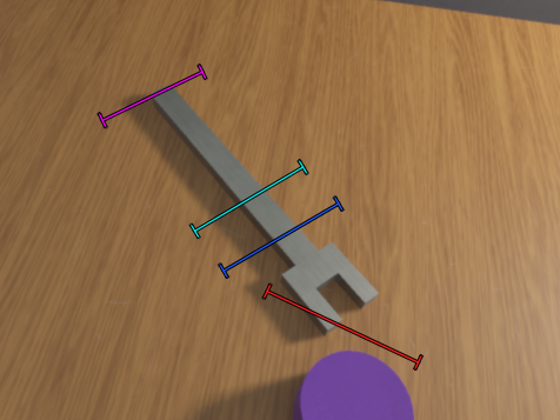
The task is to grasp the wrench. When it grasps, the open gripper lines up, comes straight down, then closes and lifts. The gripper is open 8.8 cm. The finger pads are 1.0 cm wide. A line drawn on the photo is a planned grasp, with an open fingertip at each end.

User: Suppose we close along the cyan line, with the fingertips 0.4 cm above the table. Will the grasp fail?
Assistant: No
